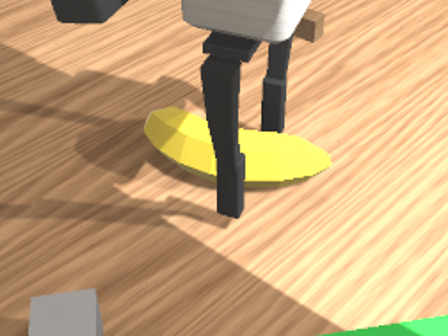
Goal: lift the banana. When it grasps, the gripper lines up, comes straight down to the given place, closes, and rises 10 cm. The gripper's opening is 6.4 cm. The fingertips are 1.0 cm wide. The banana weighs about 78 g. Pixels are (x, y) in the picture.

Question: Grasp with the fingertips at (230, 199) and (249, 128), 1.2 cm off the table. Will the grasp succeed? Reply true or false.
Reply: true
